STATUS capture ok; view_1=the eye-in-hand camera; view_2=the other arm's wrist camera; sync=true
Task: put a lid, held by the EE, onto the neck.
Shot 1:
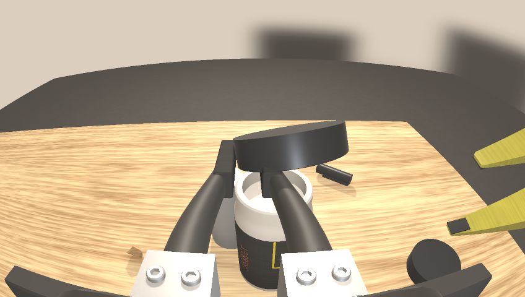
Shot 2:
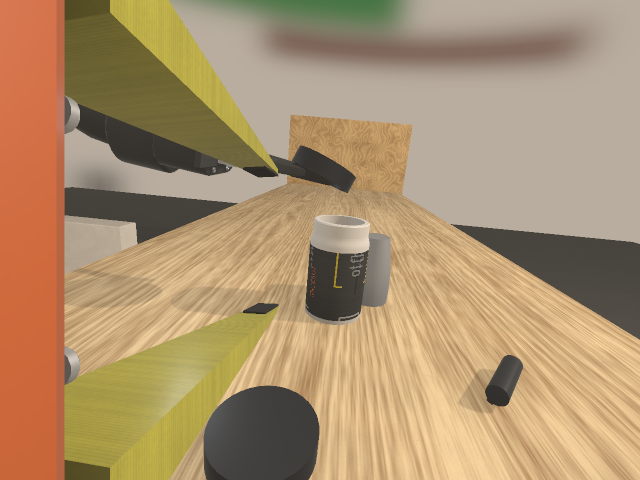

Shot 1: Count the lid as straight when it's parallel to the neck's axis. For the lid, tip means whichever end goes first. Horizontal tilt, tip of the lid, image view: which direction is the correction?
Left
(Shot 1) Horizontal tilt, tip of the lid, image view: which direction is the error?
Right
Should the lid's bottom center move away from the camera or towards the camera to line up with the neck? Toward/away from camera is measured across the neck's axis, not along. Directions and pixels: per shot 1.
Away
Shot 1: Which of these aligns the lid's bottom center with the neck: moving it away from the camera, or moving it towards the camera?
Away
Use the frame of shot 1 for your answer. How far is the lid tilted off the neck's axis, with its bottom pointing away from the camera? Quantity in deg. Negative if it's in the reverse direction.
-23
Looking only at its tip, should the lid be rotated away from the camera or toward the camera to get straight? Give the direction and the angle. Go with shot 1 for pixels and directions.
Away from the camera, 23°
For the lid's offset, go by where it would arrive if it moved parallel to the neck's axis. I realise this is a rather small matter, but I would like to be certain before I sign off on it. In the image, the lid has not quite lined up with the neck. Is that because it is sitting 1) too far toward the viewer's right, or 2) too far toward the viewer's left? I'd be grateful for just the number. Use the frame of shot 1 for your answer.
1
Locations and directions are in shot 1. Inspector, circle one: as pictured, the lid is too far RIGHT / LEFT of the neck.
Right
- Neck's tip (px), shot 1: (274, 186)
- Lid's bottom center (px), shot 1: (293, 157)
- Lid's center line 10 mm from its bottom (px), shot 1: (290, 137)
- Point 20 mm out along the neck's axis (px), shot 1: (275, 160)
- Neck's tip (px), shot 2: (342, 220)
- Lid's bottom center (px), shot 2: (319, 177)
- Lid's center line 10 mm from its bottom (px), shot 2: (325, 167)
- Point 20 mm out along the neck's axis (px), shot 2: (344, 198)
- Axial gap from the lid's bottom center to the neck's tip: 37 mm
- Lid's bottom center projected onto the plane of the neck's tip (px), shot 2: (316, 219)
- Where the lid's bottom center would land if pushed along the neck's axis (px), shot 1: (288, 210)
